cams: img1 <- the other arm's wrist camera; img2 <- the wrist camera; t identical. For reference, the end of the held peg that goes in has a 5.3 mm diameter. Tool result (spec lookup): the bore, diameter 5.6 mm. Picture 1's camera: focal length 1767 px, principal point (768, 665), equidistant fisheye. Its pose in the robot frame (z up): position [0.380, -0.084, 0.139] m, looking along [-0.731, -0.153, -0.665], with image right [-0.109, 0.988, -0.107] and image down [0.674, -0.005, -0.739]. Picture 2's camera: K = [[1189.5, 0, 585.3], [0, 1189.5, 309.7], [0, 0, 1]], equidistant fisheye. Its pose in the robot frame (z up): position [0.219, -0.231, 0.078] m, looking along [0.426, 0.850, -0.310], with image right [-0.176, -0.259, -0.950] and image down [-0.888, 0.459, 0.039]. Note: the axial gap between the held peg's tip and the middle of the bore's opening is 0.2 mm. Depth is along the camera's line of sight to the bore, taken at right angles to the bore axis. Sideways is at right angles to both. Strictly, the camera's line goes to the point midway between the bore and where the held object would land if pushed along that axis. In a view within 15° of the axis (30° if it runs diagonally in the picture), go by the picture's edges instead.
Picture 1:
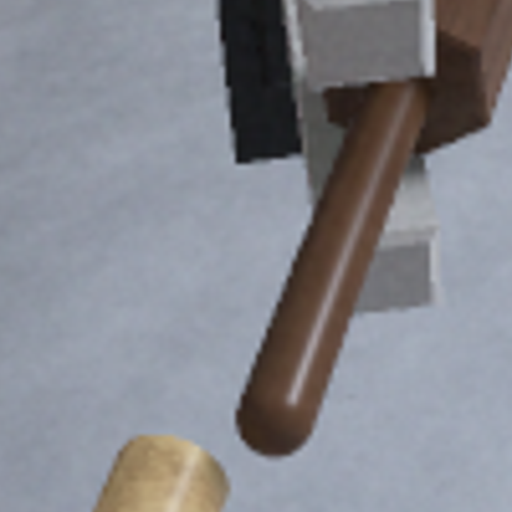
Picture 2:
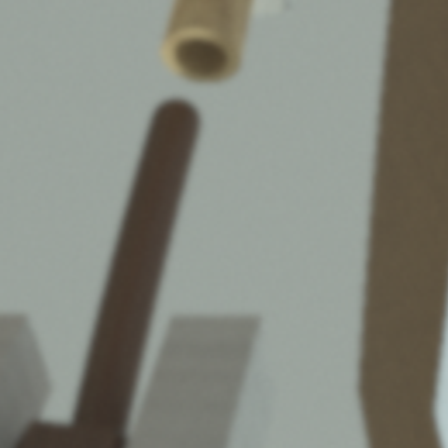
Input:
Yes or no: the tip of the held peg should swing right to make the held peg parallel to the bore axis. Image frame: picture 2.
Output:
no
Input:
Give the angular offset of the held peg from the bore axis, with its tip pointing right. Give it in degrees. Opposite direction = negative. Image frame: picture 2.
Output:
3
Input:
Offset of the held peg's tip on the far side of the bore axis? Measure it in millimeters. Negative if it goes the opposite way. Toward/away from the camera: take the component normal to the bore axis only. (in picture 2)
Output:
8
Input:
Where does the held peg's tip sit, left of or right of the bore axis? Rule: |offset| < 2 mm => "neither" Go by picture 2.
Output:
neither
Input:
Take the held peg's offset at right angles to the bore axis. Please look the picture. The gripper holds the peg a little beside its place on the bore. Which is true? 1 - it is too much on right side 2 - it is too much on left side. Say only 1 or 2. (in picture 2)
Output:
2
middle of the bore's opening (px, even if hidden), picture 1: (172, 476)
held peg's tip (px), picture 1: (264, 447)
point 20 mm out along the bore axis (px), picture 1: (254, 281)
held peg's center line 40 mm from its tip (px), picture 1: (407, 72)
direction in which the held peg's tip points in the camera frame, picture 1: [-0.10, 0.82, -0.56]
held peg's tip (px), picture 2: (181, 103)
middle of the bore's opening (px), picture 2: (200, 57)
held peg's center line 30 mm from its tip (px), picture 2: (112, 371)
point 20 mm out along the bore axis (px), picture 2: (163, 232)
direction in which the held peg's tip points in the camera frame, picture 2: [0.04, -0.88, 0.47]
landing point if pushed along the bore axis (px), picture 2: (181, 102)
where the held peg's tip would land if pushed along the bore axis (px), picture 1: (264, 449)
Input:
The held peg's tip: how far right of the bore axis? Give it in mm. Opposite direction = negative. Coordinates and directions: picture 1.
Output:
5
